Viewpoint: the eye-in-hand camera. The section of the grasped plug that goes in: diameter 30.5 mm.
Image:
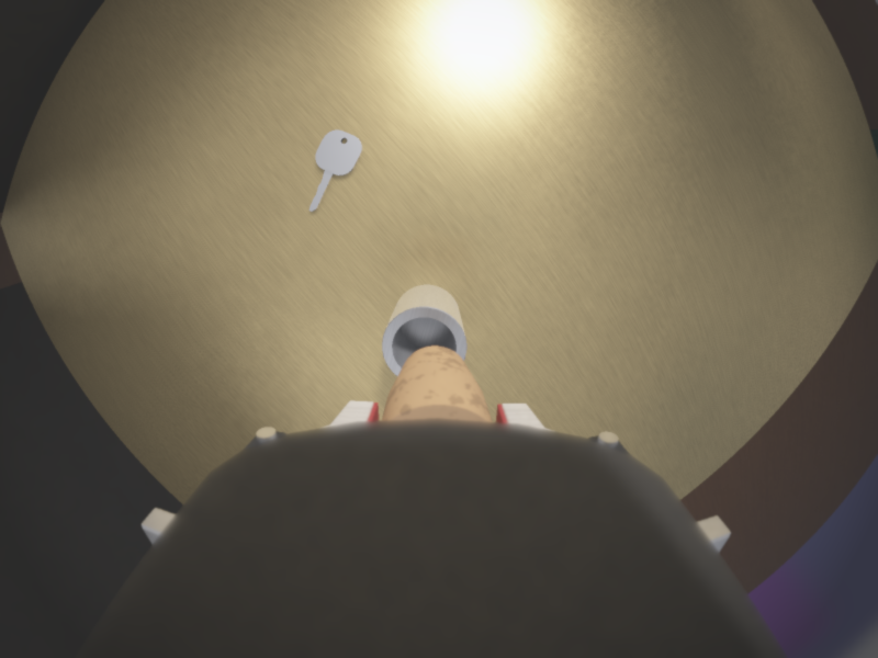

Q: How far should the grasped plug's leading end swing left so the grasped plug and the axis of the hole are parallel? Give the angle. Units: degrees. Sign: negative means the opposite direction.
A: -1

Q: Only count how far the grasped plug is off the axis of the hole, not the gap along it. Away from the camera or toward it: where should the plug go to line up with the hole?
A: Away from it

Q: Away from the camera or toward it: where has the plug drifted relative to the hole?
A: Toward it

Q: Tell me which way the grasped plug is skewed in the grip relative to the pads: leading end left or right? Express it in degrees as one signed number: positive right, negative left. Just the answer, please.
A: -2

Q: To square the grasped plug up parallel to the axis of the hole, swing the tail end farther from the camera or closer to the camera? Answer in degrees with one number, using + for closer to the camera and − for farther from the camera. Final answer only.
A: 4

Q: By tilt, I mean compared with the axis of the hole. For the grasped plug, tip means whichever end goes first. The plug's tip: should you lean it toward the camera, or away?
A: away
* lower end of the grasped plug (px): x=434, y=375
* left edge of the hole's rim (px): x=392, y=346
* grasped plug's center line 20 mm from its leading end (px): x=435, y=408
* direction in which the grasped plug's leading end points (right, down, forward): [-0.03, -0.38, 0.92]
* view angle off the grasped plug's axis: 30 degrees
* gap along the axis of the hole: 43 mm
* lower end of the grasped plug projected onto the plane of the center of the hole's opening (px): x=435, y=336
